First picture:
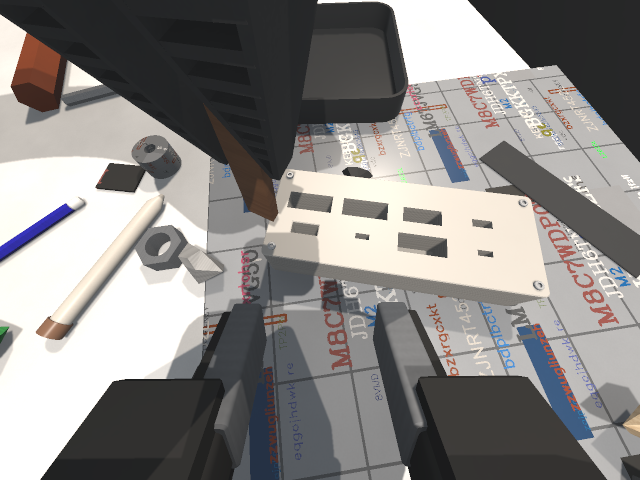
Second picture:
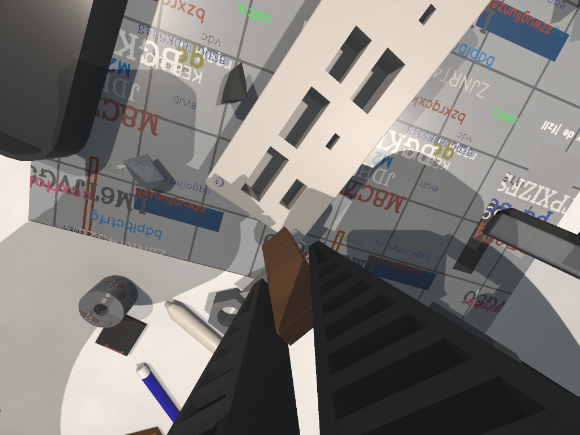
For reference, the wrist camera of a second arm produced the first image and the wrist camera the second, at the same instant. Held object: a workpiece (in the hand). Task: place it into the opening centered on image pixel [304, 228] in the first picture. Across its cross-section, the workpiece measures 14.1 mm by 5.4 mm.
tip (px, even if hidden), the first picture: (263, 212)
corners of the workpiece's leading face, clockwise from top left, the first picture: (254, 203), (277, 214), (273, 221), (249, 210)
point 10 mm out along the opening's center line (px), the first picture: (303, 220)
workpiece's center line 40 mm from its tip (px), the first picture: (248, 162)
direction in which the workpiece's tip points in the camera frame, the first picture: [-0.07, 0.36, 0.93]
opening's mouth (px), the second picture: (293, 195)
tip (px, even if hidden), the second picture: (276, 239)
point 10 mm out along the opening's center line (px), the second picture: (294, 199)
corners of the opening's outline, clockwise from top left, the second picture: (296, 179), (307, 186), (289, 210), (279, 203)
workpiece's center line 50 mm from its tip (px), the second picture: (295, 293)
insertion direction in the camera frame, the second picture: [-0.05, -0.31, 0.95]
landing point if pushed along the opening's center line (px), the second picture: (275, 226)
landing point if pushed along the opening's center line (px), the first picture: (271, 228)
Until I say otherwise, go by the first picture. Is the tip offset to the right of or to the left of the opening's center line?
left
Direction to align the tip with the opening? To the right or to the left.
right
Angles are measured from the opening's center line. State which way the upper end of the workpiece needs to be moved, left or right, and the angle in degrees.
Left, 5 degrees
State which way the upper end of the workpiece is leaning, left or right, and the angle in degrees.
Right, 5 degrees
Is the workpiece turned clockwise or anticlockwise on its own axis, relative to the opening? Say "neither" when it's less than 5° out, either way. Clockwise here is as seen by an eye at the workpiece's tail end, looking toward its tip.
clockwise
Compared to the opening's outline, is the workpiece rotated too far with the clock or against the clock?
with
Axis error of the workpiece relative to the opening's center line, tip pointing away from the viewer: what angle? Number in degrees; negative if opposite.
4
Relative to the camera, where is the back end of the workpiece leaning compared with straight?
Toward the camera
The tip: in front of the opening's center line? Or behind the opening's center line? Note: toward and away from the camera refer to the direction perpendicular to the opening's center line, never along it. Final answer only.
behind
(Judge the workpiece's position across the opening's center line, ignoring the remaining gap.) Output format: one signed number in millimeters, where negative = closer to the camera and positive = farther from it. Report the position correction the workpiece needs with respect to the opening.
-6.9
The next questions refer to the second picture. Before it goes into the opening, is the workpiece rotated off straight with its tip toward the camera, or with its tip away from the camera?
It's rotated with its tip away from the camera.
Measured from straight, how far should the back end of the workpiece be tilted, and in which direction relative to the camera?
3°, away from the camera
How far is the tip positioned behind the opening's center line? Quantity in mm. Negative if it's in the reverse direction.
15.2
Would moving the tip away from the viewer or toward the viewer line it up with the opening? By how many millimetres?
toward, 15.2 mm
